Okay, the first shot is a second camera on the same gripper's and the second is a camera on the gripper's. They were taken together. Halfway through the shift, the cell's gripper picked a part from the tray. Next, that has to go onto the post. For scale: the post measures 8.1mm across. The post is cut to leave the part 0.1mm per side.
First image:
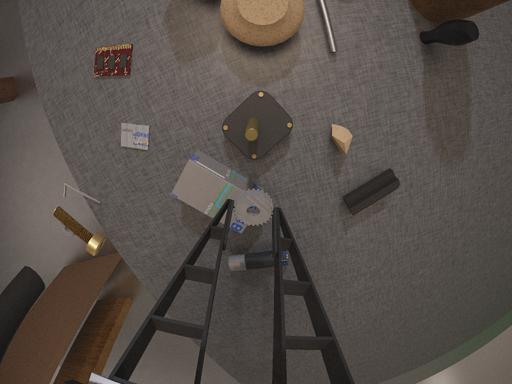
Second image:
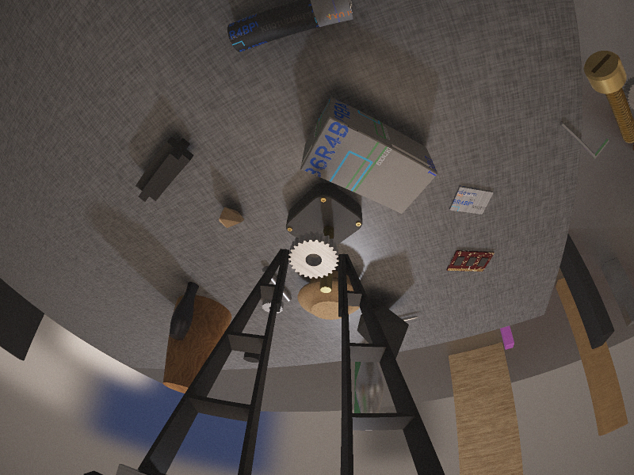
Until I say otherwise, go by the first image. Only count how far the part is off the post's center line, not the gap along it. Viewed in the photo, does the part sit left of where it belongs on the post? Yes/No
No

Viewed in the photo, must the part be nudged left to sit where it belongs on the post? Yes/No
Yes

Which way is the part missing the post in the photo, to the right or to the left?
It's missing it to the right.

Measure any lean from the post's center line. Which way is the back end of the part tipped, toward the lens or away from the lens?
Away from the lens

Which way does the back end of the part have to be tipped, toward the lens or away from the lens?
Toward the lens

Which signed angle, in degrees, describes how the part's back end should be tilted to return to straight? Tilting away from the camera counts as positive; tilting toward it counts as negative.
-11°

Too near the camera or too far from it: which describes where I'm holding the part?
Too far from it.

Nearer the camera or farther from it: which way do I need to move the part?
Nearer the camera.
